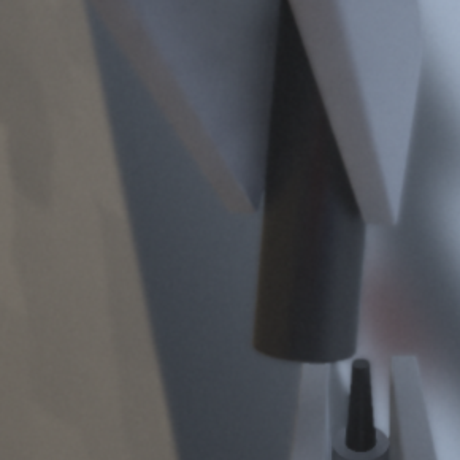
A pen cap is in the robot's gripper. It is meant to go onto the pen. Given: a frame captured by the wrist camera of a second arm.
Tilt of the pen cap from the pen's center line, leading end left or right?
Left
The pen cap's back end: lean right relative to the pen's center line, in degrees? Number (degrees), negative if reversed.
5
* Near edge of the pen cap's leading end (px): (304, 364)
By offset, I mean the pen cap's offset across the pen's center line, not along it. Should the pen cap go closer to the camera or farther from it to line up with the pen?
Farther
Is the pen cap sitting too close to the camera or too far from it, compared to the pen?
Too close
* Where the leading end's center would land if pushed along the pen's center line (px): (305, 391)
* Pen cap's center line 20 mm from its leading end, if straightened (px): (299, 145)
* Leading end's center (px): (304, 350)
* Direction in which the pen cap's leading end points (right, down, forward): [-0.08, 1.00, 0.00]
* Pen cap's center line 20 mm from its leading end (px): (322, 136)
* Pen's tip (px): (360, 362)
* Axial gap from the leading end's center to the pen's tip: 4.4 mm
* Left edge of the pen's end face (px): (351, 363)
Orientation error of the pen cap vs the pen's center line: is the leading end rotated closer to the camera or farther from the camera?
Closer
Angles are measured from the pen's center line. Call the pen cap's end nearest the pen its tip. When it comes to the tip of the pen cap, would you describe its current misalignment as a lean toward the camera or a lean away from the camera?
Toward
